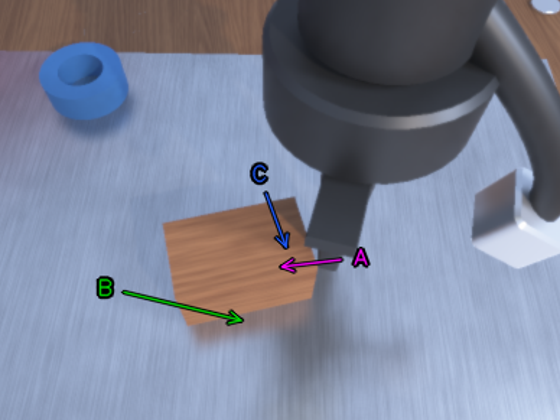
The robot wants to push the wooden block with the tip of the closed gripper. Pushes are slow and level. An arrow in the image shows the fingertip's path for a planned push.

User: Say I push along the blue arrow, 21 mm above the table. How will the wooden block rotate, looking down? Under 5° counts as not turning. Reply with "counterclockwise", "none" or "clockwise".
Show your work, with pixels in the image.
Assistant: The push goes from (265, 193) to (285, 246).
In the image, it goes mostly down.
The center of mass is at (240, 262).
The push's line passes right of the center of mass.
Pushing down, right of the center of mass, turns it clockwise.
Answer: clockwise
